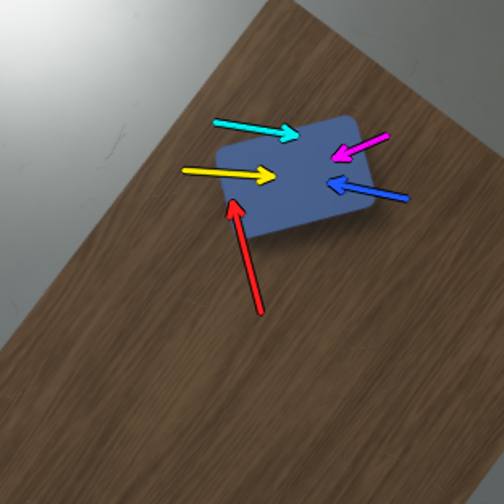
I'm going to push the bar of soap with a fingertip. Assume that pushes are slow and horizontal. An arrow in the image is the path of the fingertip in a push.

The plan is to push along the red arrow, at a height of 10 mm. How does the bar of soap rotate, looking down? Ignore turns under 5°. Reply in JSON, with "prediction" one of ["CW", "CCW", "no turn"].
{"prediction": "CW"}
